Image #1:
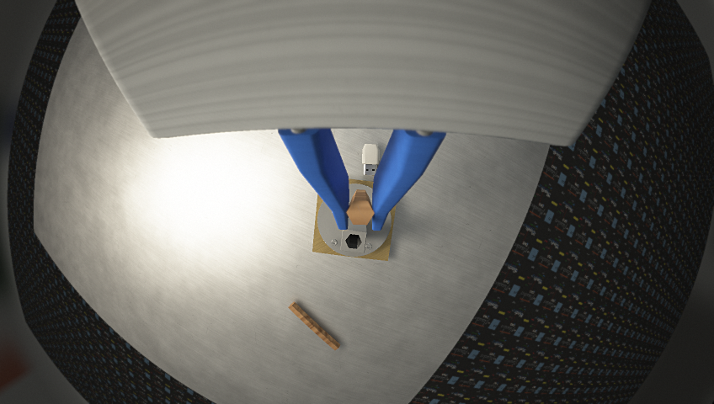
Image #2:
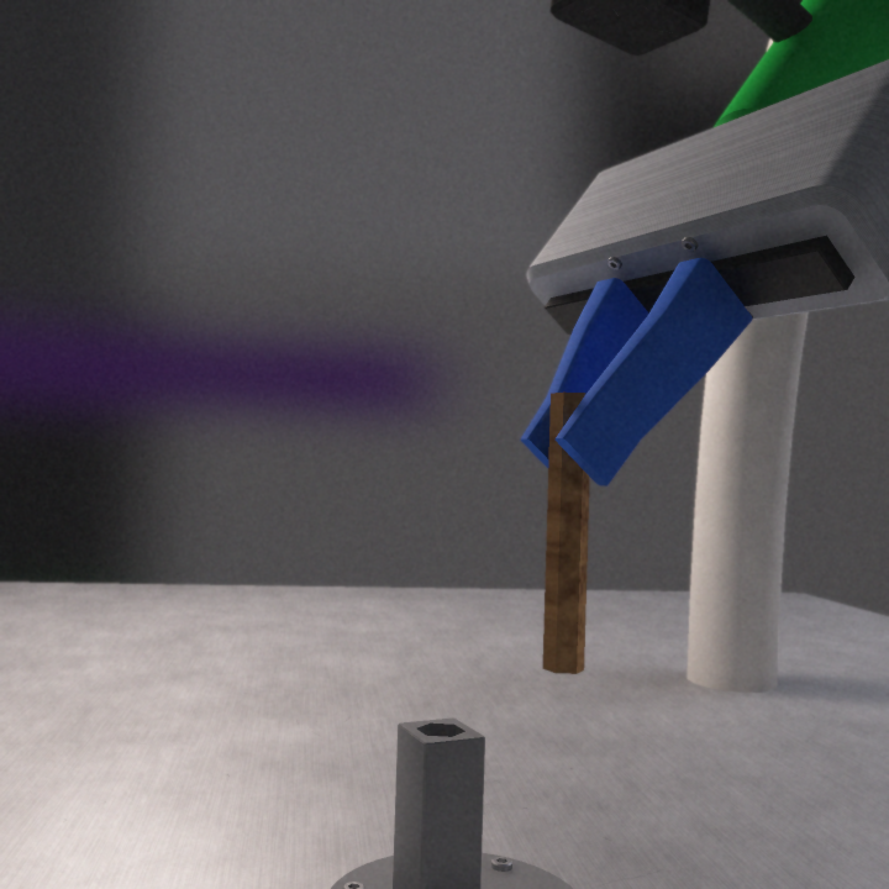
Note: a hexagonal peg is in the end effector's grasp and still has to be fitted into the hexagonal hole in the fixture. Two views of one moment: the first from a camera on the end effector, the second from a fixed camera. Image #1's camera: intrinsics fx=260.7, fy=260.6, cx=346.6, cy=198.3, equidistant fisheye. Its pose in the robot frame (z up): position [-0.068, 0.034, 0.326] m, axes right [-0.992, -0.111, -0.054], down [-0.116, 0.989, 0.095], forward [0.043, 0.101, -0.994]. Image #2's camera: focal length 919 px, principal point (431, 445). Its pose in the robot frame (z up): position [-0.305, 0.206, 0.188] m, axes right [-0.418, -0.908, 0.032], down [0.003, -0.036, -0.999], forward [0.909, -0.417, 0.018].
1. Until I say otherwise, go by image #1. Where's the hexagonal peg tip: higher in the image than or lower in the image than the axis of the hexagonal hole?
Higher

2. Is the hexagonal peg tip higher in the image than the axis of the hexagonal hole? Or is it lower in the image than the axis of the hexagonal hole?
Higher

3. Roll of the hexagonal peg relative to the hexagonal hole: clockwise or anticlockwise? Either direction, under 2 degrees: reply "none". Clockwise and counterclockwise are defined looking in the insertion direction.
Anticlockwise

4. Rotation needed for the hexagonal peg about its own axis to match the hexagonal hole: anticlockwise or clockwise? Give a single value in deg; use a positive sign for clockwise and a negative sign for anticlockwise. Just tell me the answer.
5

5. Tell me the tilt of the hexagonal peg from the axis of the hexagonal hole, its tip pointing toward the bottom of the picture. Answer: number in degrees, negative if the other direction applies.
0

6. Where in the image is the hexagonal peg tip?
(360, 196)

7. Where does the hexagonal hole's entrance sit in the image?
(353, 241)

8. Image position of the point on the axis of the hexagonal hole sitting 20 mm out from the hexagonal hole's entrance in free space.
(352, 248)

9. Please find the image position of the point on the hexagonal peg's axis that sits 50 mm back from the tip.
(360, 204)

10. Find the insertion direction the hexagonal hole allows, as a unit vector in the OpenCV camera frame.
[0.05, -0.10, 0.99]

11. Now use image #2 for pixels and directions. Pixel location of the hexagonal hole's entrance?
(440, 729)

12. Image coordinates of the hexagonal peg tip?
(563, 669)

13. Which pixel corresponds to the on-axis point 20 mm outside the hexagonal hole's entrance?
(443, 659)

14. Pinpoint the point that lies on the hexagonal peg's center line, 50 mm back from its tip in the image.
(568, 504)

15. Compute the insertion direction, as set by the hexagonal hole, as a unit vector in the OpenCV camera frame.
[-0.03, 1.00, -0.02]

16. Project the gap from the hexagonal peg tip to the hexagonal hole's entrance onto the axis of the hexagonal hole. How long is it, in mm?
15 mm

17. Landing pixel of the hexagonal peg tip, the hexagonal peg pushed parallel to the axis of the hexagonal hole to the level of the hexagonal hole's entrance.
(561, 718)

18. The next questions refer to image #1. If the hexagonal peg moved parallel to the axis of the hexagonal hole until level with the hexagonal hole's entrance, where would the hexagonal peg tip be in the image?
(360, 195)

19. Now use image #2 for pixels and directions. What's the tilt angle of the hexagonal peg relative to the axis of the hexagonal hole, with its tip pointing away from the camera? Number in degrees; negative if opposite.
0
